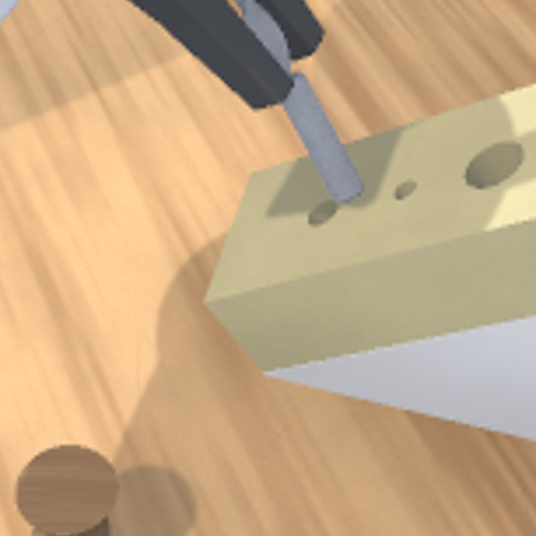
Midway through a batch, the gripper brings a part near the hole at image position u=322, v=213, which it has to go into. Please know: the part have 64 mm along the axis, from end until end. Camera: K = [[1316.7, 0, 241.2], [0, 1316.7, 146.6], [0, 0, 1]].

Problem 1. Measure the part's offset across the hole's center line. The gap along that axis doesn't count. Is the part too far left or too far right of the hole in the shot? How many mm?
Right, 7.0 mm

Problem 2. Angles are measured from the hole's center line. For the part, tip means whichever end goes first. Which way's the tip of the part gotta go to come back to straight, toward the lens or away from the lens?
Away

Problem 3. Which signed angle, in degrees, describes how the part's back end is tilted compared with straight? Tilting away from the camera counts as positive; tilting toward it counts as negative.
+11°

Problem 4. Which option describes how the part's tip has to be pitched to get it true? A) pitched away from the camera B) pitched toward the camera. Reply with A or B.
A

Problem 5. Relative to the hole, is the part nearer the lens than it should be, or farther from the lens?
Nearer

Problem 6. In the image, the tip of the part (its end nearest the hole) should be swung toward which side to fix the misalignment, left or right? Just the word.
right

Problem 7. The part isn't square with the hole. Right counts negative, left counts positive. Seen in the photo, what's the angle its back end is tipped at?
-8°

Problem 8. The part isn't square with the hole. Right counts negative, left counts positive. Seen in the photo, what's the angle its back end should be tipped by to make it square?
8°
